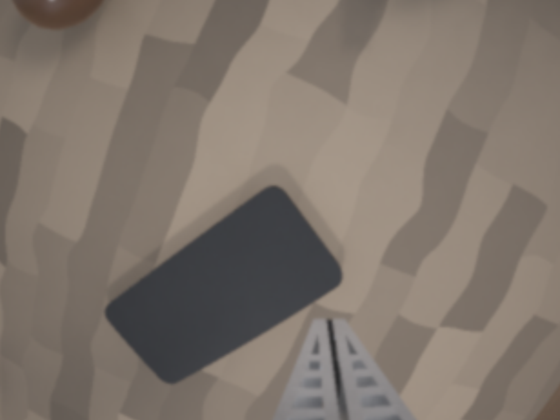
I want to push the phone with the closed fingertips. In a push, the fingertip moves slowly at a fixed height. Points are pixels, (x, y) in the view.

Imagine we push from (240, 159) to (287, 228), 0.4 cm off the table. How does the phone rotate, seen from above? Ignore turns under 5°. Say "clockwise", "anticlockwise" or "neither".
clockwise
